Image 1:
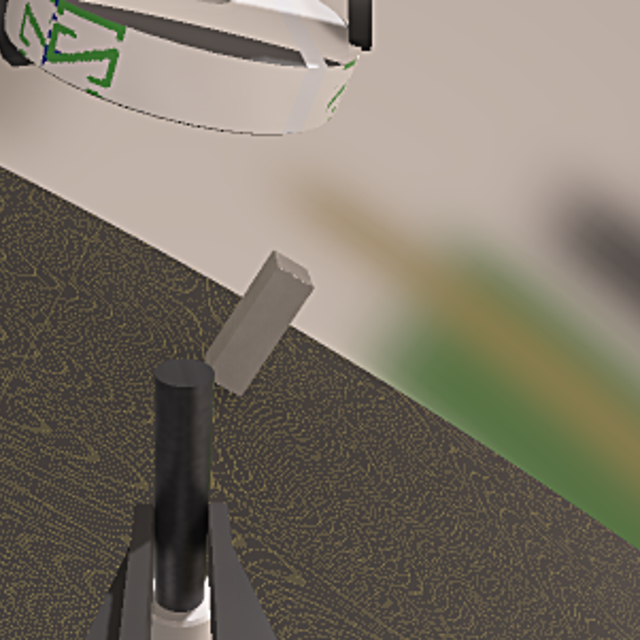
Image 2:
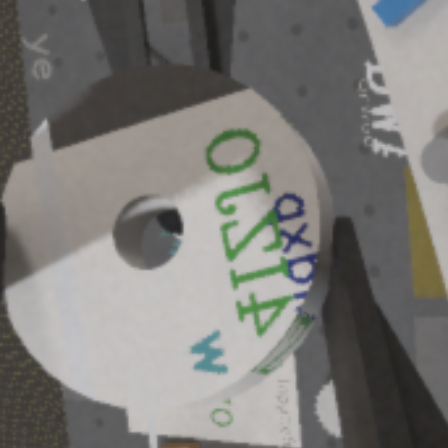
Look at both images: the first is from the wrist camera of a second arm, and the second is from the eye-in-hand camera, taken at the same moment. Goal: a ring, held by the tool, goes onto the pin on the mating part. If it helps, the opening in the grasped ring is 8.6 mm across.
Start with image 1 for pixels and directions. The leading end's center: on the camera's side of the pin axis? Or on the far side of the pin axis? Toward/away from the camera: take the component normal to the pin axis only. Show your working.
Leading end at (173, 52), pin at (184, 372)
Gap along the axis ≈ 40.5 mm
Pushed straight on, it lands at (169, 358)
Its miss has a component of 14.1 px away from the camera
Scale that way ≈ 3.51 px/mm
Offset = 14.1 / 3.51 = 4.0 mm
=> Far side
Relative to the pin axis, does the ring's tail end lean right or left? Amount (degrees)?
15 degrees right
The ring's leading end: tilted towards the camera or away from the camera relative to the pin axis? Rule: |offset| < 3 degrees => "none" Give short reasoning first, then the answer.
If it were straight, the ring would be seen about 83° from end-on
It's seen about 70° from end-on
Its tail end leans 83 - 70 = 13° towards the camera, so its leading end points away from the camera
=> Away
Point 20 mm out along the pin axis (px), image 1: (187, 225)
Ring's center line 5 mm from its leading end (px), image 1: (186, 14)
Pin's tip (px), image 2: (180, 210)
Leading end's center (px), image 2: (174, 244)
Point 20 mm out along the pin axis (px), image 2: (168, 211)
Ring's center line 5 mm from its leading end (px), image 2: (158, 237)
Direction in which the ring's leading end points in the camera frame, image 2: [0.37, 0.13, 0.92]
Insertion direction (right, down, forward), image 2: [0.09, -0.07, 0.99]
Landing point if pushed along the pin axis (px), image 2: (195, 234)
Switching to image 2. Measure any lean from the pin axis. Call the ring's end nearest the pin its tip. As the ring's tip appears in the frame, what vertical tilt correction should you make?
Tip tilted up
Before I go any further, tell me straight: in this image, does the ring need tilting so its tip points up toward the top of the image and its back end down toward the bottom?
Yes
